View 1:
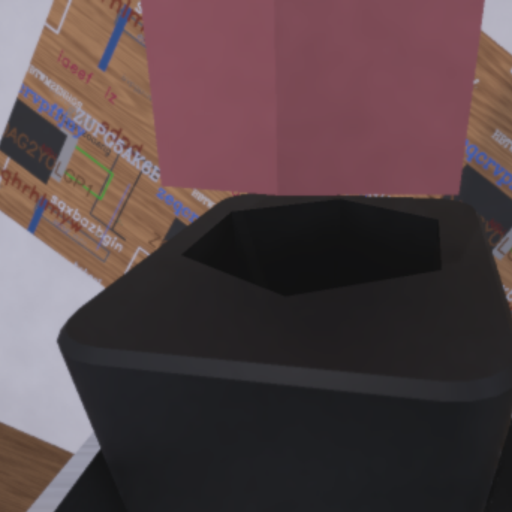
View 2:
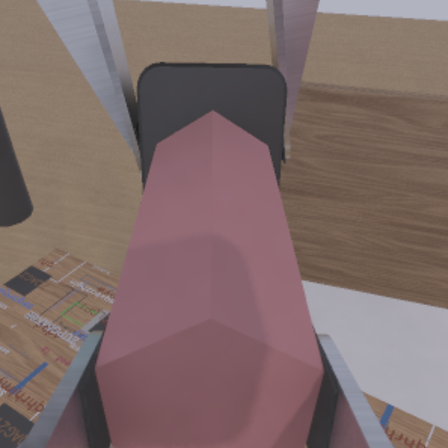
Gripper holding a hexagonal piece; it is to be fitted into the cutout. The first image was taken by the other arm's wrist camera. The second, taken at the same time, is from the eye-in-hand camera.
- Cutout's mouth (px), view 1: [319, 236]
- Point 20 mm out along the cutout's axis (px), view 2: [213, 193]
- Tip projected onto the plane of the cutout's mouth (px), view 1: [319, 242]
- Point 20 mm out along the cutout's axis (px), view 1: [316, 73]
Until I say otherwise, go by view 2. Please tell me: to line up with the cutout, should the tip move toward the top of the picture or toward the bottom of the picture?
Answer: Down
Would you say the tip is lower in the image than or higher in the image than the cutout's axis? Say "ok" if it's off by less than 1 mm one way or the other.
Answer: Higher
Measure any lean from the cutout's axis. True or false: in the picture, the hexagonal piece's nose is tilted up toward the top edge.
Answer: True
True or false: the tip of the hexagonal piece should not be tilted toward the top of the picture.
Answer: True
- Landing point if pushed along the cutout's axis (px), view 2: [212, 171]
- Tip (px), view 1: [318, 186]
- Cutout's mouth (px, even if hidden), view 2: [213, 179]
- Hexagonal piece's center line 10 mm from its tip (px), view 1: [319, 99]
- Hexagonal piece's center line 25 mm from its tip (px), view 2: [211, 212]
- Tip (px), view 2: [212, 176]
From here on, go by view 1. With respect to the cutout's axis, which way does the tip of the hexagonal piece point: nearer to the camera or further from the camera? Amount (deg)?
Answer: Nearer, 11 degrees
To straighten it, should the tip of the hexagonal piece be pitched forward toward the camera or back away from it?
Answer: The tip should be pitched back away from the camera.
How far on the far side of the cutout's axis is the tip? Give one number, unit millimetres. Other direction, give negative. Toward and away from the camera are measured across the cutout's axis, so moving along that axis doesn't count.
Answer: -3
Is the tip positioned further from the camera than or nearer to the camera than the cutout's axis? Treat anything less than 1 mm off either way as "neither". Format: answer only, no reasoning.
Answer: Nearer
